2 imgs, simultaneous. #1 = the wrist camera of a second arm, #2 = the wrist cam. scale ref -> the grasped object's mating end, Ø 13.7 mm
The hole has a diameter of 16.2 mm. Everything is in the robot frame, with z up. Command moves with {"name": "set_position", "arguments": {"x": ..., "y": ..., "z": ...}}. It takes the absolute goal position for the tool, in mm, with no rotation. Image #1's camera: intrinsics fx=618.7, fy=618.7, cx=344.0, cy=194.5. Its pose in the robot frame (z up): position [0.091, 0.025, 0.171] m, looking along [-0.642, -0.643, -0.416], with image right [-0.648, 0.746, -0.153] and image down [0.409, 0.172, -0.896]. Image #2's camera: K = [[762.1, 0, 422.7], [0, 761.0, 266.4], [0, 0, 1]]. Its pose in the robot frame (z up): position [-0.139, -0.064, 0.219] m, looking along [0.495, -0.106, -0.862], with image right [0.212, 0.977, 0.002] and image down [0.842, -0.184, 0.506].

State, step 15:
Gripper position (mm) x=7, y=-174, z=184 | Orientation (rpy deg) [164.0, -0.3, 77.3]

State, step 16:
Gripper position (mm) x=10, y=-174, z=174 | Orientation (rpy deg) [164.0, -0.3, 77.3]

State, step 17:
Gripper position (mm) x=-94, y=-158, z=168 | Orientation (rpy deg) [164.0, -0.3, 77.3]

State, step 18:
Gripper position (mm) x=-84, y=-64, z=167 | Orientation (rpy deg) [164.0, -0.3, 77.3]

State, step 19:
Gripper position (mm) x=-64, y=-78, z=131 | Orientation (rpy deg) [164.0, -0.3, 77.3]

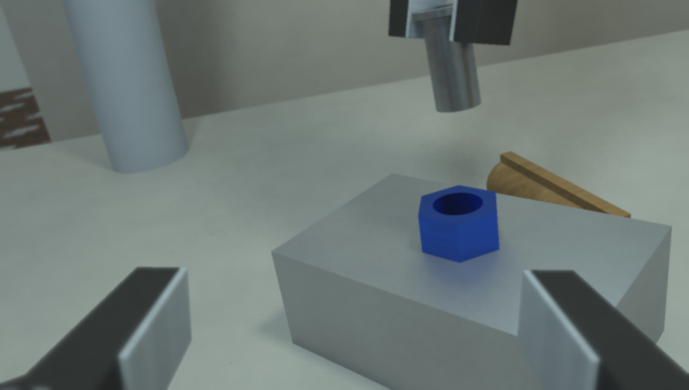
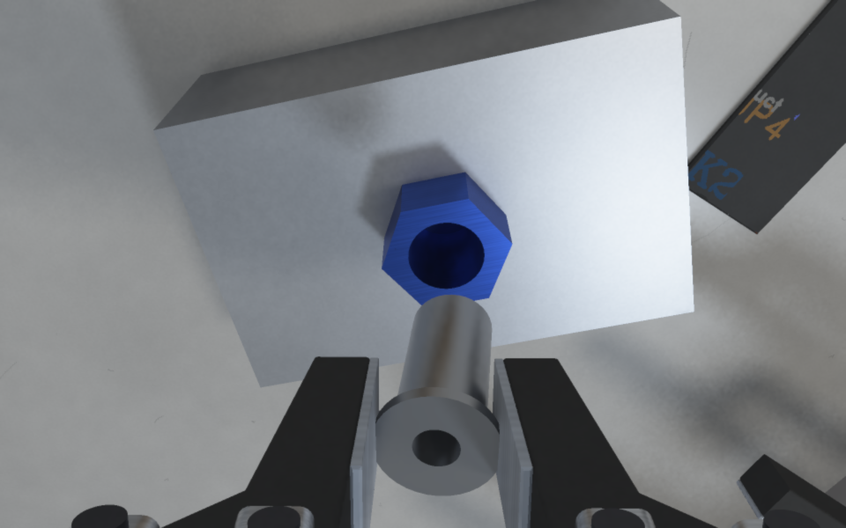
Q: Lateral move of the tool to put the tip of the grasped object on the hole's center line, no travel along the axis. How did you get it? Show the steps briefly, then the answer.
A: Now at x=-64, y=-78, z=131
Move by x=4, y=-1, z=0
x: -64 + 4 = -60
y: -78 - 1 = -79
z: 131 + 0 = 131
So: {"name": "set_position", "arguments": {"x": -60, "y": -79, "z": 131}}
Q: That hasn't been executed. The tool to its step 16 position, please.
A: {"name": "set_position", "arguments": {"x": 10, "y": -174, "z": 174}}
